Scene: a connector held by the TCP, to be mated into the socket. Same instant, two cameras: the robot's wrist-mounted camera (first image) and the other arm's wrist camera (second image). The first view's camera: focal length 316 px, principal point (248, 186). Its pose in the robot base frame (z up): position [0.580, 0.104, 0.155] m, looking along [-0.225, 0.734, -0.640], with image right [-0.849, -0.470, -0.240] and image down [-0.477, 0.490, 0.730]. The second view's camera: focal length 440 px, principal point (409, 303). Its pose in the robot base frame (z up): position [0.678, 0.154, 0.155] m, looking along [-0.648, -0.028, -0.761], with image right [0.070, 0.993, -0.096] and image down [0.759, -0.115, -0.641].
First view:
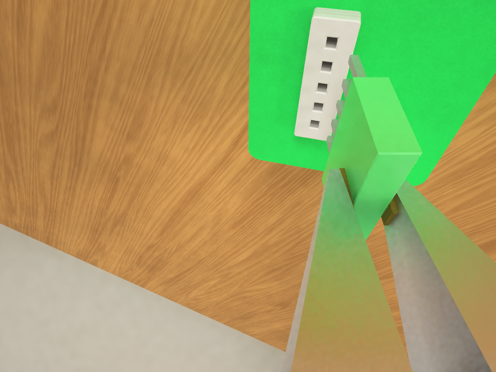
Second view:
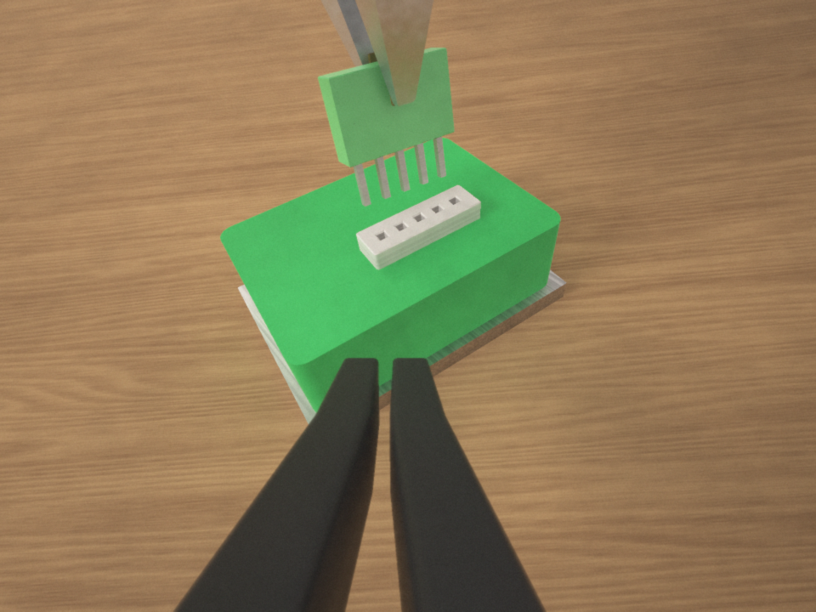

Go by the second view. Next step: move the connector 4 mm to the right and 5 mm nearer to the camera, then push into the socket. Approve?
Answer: Not yet. Swing the connector's back end 3° to the right and 14° nearer to the camera, pivoting on its leading end. Then make that move, and push it straight in.
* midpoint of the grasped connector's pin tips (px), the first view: (340, 103)
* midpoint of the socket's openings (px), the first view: (322, 88)
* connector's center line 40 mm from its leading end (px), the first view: (367, 203)
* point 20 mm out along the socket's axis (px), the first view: (316, 122)
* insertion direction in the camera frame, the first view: [0.24, -0.73, 0.64]
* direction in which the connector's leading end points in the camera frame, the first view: [0.00, -0.80, 0.60]
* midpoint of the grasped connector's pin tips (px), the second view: (405, 189)
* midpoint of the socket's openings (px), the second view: (419, 217)
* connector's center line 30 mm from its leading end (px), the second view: (390, 101)
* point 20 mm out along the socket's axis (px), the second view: (414, 169)
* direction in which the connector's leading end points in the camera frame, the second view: [0.16, 0.80, 0.58]
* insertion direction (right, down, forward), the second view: [0.10, 0.64, 0.76]
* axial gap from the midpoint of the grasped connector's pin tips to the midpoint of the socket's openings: 9 mm
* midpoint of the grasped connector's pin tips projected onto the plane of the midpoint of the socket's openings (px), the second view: (407, 209)
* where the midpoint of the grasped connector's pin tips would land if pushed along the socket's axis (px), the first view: (341, 89)

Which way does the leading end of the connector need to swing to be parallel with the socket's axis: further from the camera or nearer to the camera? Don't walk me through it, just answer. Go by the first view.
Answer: further

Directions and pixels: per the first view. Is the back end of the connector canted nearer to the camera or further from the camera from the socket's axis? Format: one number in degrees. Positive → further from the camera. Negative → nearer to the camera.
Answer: 6
